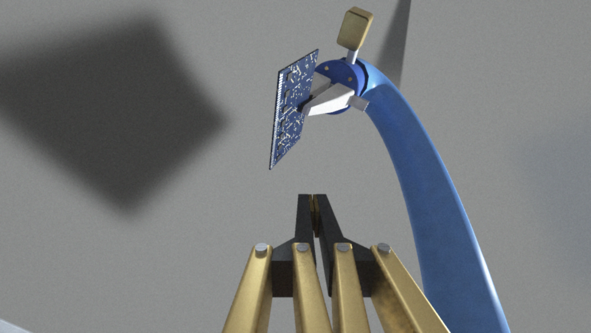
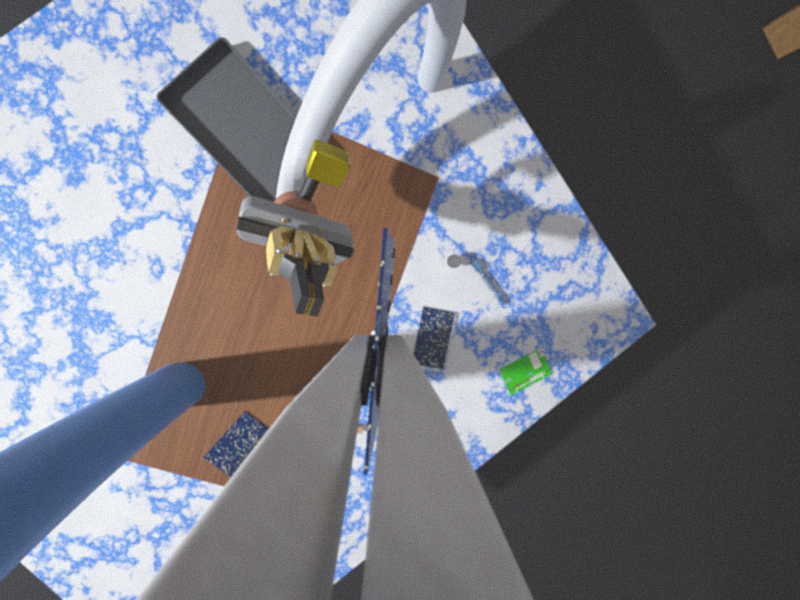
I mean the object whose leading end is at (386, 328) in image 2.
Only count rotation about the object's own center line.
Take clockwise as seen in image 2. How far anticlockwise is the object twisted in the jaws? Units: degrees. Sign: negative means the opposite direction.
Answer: -5
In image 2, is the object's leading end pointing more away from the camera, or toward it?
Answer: Away
